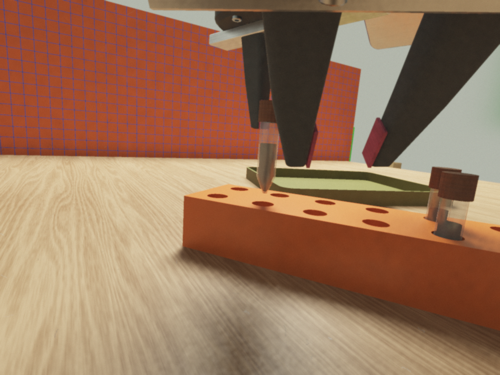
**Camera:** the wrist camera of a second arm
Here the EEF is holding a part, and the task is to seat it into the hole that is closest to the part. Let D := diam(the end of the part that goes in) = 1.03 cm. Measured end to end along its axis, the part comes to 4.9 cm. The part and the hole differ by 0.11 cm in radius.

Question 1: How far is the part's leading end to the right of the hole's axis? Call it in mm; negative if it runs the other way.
0.5
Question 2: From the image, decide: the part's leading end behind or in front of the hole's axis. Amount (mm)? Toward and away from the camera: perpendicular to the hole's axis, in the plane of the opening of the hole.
Hard to tell from this view: somewhere between 4.0 mm in front and 6.0 mm behind. I'd look again from closer, or from another side.
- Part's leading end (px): x=264, y=192
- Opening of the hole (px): x=262, y=203
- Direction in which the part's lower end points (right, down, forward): [-0.07, 0.98, 0.18]
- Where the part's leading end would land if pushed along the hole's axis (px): x=263, y=203
